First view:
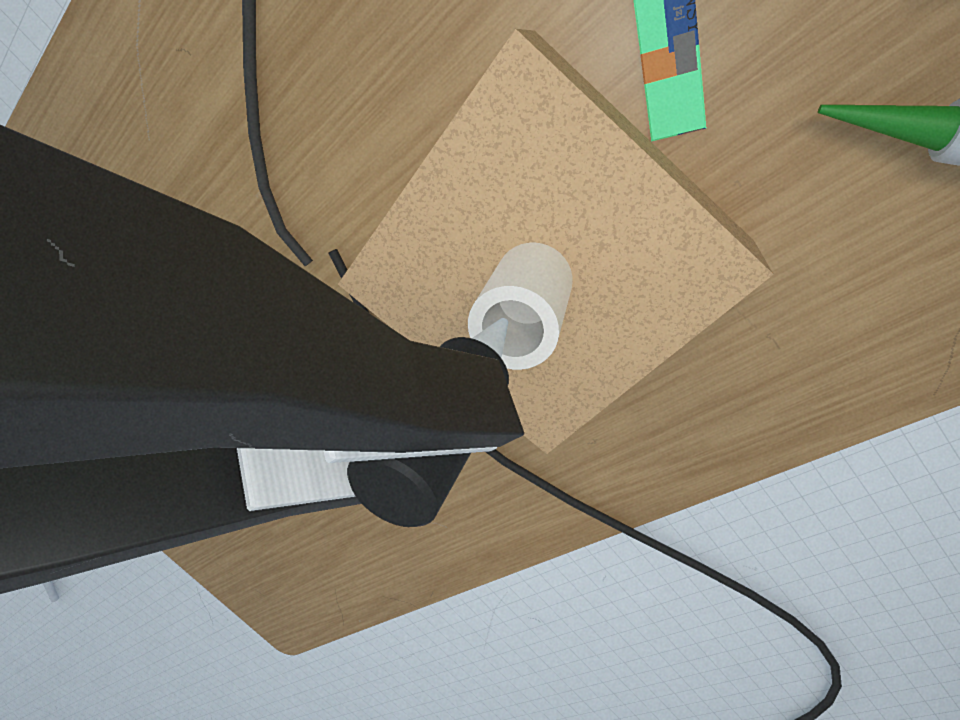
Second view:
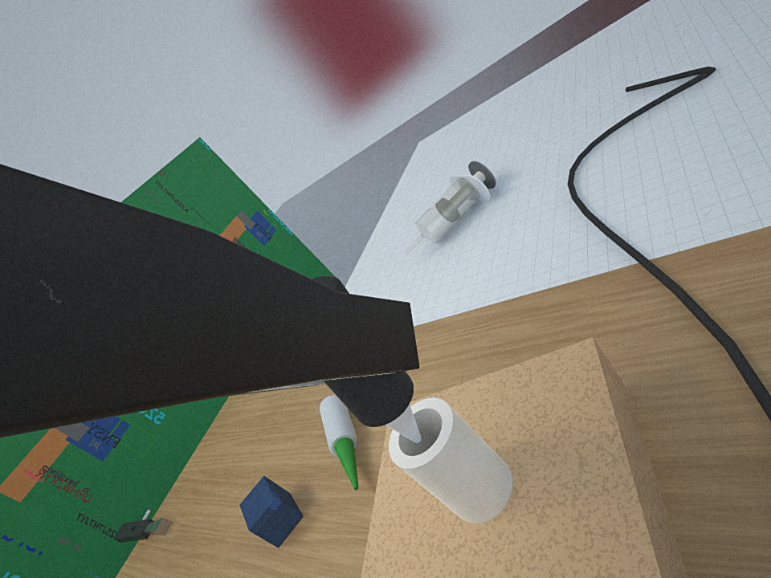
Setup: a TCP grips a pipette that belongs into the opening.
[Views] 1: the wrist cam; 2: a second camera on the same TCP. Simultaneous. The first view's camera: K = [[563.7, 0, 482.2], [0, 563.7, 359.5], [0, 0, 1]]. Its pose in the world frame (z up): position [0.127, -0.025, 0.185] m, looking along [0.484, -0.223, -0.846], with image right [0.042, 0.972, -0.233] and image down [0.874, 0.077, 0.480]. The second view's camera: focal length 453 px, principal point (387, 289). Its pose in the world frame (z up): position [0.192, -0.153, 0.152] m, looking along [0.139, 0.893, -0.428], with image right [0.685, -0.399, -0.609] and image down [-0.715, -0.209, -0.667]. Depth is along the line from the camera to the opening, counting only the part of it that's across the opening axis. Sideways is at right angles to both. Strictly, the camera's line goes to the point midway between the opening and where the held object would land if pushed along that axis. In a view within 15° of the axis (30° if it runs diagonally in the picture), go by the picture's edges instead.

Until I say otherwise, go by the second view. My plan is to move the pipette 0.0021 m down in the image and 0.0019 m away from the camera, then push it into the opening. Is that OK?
Not yet. That move goes the wrong way. Swing the pipette's back end 6 deg down in the image and 9 deg away from the camera, pivoting on its leading end. Move the pipette 0.0021 m up in the image and 0.0019 m away from the camera. Then slide it straight in.
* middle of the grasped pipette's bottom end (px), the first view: (503, 322)
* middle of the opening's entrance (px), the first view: (512, 329)
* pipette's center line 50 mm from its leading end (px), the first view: (407, 467)
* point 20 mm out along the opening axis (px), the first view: (494, 370)
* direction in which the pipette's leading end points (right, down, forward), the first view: [0.37, -0.56, 0.74]
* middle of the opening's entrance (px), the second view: (419, 431)
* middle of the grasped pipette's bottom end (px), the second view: (417, 439)
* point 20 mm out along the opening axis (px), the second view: (376, 391)
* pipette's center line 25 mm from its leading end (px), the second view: (375, 387)
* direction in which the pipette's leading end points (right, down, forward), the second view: [0.46, 0.71, 0.54]
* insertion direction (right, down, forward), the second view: [0.61, 0.67, 0.43]
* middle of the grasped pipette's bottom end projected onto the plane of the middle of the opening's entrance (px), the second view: (418, 440)
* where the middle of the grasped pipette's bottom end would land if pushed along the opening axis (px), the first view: (504, 321)
